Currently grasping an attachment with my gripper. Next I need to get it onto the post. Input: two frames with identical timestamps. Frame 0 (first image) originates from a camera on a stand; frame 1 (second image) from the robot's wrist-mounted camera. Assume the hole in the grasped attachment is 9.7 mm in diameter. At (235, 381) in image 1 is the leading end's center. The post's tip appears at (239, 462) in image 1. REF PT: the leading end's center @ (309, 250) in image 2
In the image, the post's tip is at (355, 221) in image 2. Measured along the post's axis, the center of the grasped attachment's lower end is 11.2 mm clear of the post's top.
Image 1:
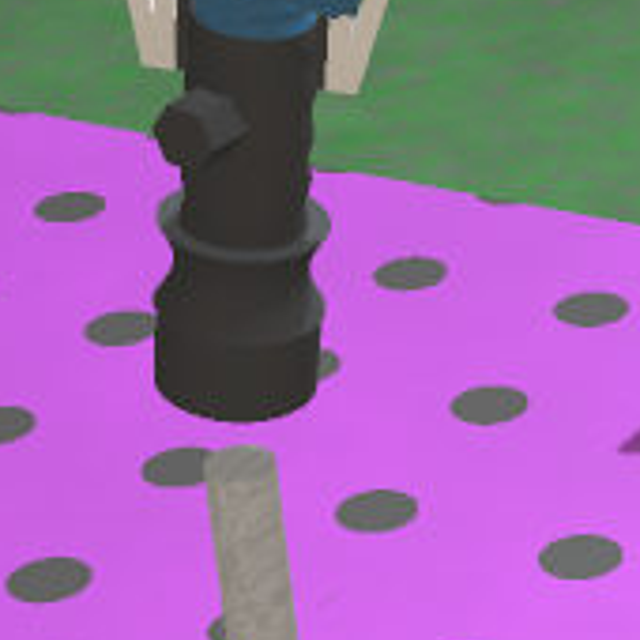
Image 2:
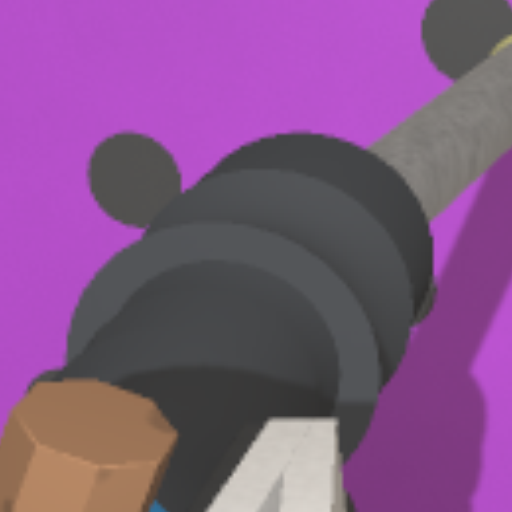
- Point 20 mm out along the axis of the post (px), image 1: (221, 325)
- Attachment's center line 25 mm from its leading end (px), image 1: (244, 208)
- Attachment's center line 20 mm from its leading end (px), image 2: (237, 349)
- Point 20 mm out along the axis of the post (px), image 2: (257, 304)
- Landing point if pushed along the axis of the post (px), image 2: (361, 208)
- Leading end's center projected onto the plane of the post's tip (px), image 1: (245, 457)

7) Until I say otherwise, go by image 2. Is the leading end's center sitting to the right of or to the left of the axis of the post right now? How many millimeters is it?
Right, 0.6 mm

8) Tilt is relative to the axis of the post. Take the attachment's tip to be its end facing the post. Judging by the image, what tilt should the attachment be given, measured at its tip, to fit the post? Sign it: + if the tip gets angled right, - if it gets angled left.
9°

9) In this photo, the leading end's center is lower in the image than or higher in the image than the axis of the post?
Higher

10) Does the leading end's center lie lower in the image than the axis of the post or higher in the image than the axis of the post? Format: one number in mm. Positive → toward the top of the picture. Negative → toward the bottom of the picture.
1.3

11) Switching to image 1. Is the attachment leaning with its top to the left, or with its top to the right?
Top to the right
